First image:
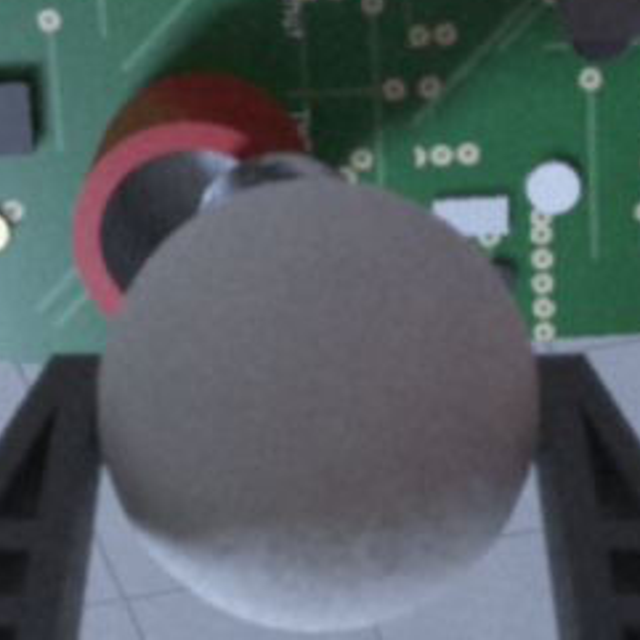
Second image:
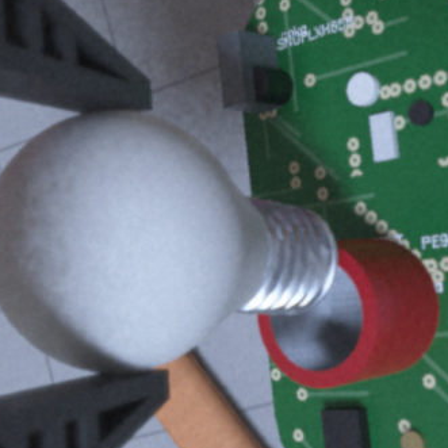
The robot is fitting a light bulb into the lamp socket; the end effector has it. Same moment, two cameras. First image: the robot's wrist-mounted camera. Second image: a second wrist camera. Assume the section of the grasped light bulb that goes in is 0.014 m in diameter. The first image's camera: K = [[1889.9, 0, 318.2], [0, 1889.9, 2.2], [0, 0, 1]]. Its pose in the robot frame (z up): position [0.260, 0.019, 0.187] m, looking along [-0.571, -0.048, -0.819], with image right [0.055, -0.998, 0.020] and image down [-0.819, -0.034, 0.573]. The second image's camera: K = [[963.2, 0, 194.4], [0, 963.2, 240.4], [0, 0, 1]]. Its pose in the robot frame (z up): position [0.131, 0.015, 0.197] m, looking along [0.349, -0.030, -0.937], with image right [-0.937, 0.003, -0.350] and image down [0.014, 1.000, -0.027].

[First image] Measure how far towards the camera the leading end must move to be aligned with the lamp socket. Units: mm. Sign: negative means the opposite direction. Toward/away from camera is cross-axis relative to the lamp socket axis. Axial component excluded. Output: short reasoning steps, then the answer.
The first image: leading end at (279, 234), lamp socket at (190, 237)
The second image: leading end at (295, 260), lamp socket at (314, 314)
Let g be the gap along the axis, d the offset away from the first image's camera, and s the offset to the right in the first image
s ≈ 6.8 mm
In the first image it looks -1.5 mm out along the axis: 0.34 g + 0.94 d - 0.06 s = -1.5
In the second image it looks 1.4 mm out along the axis: 0.59 g - 0.79 d - 0.18 s = 1.4
Solving: g = 1.9 mm, d = -1.9 mm
Answer: -1.9
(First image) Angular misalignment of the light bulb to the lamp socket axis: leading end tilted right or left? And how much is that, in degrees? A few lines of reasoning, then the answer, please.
Leading end at (279, 234)
30 mm back along its center line: (317, 396)
If it were straight, that would be at (269, 399)
The difference has a component of 47.7 px right
At about 16.21 px/mm, that's 47.7 / 16.21 = 2.9 mm
Its rear end leans asin(2.9 / 30) = 6° that way, so its leading end points left
Answer: Left, 6°
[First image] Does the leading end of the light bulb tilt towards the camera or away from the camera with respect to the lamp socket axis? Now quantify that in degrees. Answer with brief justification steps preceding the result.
If it were straight, the light bulb would be seen about 20° from end-on
It's seen about 20° from end-on
Its rear end leans 20 - 20 = 0°
Answer: 0°
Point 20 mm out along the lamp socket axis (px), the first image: (171, 337)
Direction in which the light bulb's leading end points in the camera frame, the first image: [-0.10, -0.21, 0.97]
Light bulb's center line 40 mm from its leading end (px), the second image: (42, 233)
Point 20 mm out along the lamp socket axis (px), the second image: (208, 328)
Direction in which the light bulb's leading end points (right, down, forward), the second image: [0.68, 0.08, 0.73]
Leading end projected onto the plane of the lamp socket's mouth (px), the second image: (304, 260)
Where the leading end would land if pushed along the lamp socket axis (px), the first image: (279, 226)
